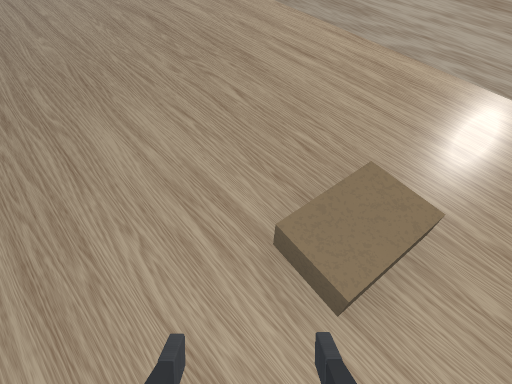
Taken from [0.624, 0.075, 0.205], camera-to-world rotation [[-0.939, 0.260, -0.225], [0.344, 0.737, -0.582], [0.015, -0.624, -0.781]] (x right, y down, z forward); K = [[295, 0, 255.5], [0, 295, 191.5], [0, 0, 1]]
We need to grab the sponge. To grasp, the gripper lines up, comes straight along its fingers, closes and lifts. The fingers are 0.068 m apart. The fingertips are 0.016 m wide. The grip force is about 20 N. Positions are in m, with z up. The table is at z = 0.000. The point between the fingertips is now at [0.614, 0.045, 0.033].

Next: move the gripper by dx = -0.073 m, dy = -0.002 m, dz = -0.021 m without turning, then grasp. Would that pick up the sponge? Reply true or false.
false
